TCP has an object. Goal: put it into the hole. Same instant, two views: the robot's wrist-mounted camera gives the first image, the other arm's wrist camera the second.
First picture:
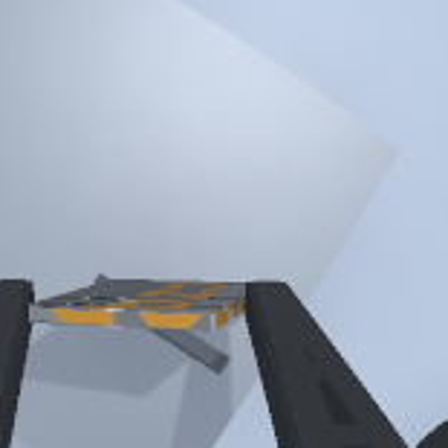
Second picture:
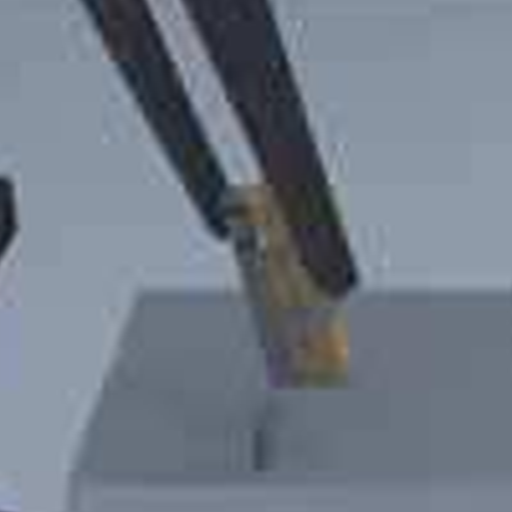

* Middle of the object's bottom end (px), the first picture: x=187, y=287
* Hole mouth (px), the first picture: x=160, y=324
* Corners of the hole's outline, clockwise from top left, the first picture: x=100, y=273, x=230, y=358, x=219, y=374, x=89, y=290
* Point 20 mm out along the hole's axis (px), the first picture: x=166, y=334
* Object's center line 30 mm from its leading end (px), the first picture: x=120, y=315
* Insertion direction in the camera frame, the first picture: [0.01, -0.04, 1.00]
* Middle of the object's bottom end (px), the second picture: x=313, y=385
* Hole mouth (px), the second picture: x=267, y=432
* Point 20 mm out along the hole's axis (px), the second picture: x=263, y=310
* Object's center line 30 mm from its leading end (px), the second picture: x=260, y=194
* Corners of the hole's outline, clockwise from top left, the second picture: x=261, y=399, x=280, y=399, x=274, y=467, x=252, y=468
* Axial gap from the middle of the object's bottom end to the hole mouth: 8 mm
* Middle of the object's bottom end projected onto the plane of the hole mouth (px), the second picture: x=314, y=431
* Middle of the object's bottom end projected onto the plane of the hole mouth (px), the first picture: x=184, y=286

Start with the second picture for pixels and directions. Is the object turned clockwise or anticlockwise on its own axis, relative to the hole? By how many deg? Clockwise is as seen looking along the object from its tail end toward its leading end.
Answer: Anticlockwise, 32.7°

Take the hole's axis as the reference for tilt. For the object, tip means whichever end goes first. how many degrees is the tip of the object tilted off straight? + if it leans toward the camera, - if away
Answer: +14.9°

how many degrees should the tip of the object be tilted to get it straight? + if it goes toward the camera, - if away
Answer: -14.9°

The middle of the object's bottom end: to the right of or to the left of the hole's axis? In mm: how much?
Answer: Right, 7 mm

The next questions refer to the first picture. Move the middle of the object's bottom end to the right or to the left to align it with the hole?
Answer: Left

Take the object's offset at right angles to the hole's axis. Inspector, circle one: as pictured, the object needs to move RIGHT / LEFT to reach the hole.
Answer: Left
